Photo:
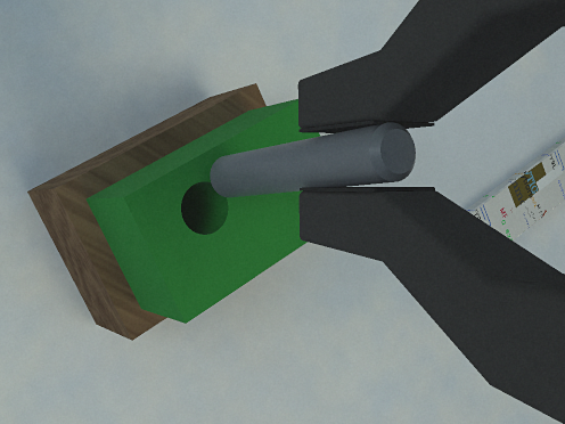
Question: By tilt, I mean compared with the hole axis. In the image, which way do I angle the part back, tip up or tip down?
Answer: Tip up
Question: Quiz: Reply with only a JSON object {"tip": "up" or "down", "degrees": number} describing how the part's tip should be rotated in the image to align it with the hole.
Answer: {"tip": "up", "degrees": 2}
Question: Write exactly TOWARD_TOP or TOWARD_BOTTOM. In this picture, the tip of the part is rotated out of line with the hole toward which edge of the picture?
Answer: TOWARD_BOTTOM
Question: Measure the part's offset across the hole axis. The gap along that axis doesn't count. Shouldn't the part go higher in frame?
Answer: No
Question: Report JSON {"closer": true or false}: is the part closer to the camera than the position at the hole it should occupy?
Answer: {"closer": false}
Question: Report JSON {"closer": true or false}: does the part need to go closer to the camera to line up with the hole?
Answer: {"closer": true}
